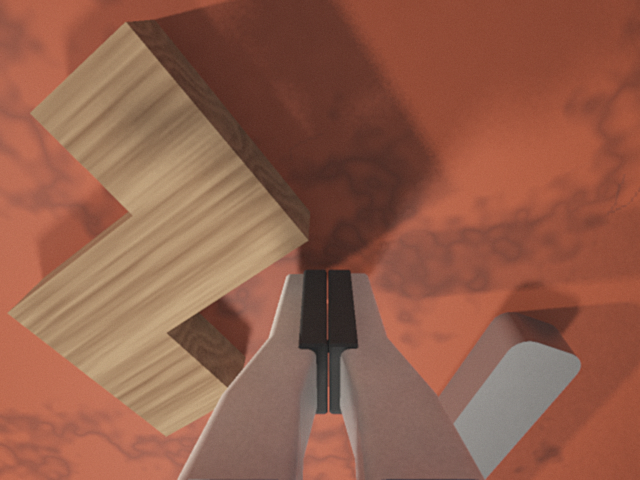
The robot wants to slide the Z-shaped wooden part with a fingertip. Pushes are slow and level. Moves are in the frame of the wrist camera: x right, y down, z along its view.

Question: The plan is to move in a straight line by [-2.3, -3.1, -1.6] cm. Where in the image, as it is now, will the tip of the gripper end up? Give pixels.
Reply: [223, 171]

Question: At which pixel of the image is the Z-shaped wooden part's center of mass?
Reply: [161, 261]

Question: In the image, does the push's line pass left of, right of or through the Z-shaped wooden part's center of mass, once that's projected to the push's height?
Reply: Right of it

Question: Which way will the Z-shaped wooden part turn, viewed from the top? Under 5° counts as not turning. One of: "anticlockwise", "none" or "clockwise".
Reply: anticlockwise

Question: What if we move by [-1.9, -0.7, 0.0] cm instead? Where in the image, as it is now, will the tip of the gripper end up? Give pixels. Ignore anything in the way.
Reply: [255, 274]

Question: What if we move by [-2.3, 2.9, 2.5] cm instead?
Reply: [254, 380]
